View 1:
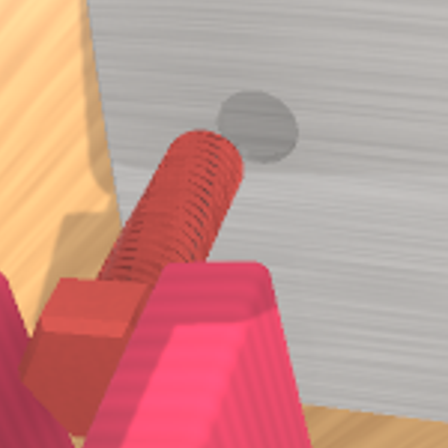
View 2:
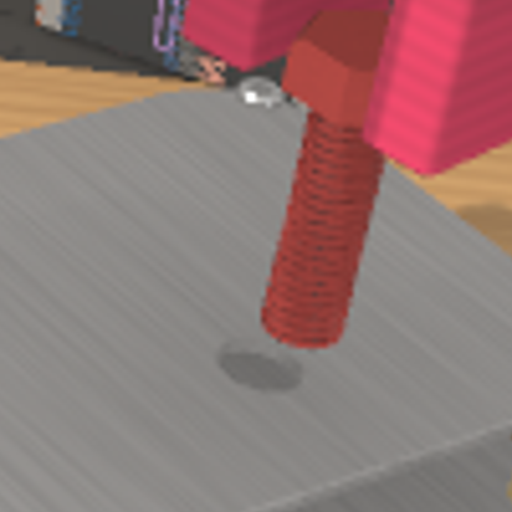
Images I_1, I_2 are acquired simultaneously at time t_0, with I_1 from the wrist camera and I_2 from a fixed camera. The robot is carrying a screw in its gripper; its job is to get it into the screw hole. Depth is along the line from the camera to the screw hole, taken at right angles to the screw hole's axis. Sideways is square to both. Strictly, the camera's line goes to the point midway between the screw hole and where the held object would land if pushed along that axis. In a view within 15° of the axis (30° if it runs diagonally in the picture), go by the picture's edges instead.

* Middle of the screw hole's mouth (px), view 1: [257, 127]
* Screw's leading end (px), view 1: [206, 163]
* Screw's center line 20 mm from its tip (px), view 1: [140, 294]
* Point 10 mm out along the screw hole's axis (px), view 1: [225, 184]
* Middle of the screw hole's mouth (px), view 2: [260, 365]
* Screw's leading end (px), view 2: [301, 327]
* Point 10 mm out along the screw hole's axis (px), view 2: [286, 280]
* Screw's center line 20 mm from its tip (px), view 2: [344, 148]
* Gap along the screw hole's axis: 6.6 mm
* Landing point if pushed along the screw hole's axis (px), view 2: [283, 382]
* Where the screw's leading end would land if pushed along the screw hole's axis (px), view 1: [227, 127]
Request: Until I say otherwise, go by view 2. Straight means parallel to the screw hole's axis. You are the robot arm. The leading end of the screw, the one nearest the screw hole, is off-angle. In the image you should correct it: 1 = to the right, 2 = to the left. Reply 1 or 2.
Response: 2
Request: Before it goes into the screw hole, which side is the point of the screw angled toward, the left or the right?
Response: It's angled toward the right.
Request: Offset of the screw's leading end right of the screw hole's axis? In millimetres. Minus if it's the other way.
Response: 2.6
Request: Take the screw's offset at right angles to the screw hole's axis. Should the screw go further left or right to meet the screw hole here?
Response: left
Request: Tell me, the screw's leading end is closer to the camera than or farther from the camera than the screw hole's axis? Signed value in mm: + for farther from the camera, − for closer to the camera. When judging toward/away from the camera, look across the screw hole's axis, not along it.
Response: -1.7
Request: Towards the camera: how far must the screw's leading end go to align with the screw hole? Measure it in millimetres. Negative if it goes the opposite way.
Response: -1.7
